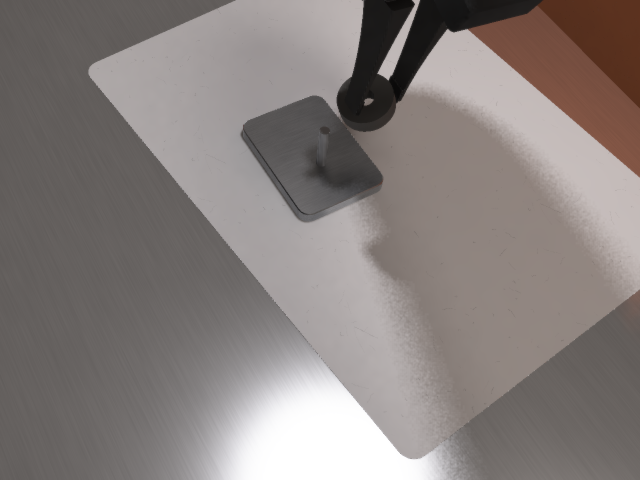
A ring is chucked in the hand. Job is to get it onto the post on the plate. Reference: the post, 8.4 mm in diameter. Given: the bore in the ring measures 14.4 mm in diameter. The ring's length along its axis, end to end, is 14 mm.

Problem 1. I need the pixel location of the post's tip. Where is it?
(324, 130)
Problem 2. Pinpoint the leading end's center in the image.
(367, 106)
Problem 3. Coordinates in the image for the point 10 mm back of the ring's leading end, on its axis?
(365, 100)
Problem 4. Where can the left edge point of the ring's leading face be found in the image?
(340, 106)
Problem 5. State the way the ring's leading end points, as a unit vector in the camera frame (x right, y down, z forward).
[0.21, 0.36, 0.91]
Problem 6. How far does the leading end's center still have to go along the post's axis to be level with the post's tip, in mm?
16.7 mm
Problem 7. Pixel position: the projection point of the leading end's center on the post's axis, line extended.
(326, 116)
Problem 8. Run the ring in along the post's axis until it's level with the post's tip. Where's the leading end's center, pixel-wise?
(365, 120)
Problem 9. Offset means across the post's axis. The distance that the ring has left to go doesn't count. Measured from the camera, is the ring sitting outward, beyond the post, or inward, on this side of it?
Outward
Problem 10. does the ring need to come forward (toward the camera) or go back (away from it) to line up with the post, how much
forward, 16.4 mm
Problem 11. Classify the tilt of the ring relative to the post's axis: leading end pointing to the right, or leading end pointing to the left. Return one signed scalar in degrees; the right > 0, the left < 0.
15
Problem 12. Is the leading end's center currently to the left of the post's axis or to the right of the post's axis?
right
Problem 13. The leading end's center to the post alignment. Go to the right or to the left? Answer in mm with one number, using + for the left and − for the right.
31.0
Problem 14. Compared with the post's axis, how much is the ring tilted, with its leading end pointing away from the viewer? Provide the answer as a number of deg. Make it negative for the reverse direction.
15
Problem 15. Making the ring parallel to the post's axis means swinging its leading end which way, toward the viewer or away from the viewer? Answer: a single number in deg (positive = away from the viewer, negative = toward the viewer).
-15
